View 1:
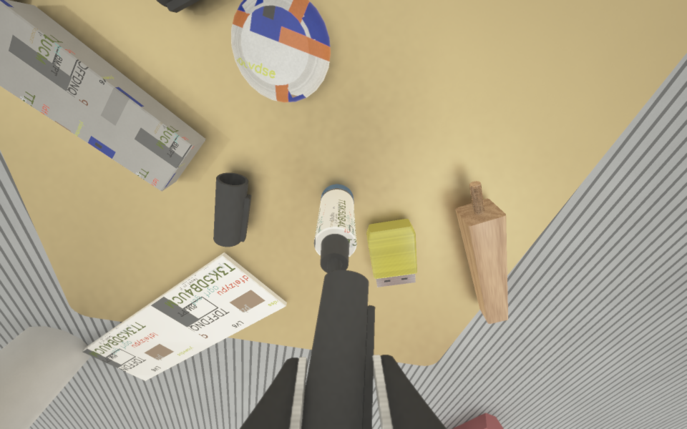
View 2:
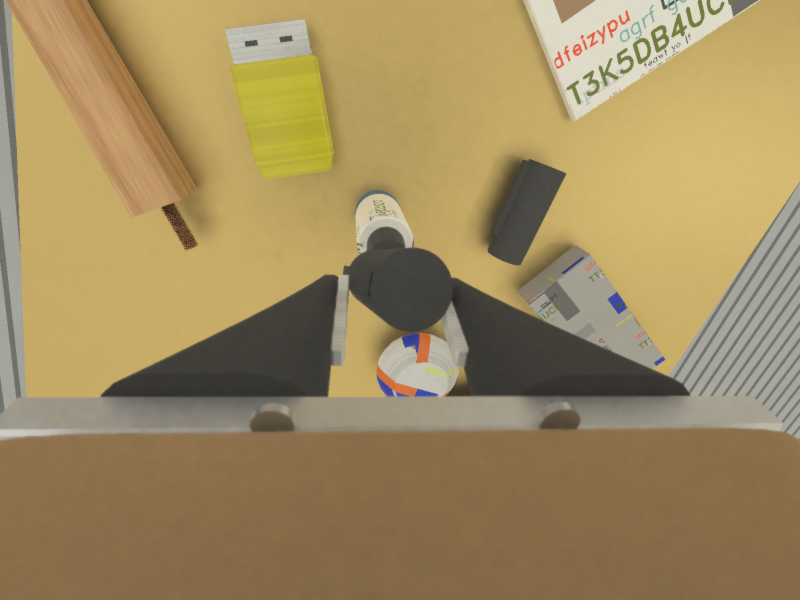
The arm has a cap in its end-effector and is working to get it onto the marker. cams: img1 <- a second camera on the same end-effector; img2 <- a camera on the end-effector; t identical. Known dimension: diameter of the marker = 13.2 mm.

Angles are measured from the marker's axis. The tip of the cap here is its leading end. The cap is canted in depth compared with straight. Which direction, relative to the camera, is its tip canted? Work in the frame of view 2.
Away from the camera

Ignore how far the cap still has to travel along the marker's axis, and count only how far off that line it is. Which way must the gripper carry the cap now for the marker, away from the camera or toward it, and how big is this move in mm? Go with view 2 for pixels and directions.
Toward the camera, 1.4 mm.

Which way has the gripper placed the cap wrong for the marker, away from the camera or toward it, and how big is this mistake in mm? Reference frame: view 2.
Away from the camera, 1.4 mm.

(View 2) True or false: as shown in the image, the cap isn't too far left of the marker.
False

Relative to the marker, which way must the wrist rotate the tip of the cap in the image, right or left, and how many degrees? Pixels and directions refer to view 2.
Right, 10 degrees
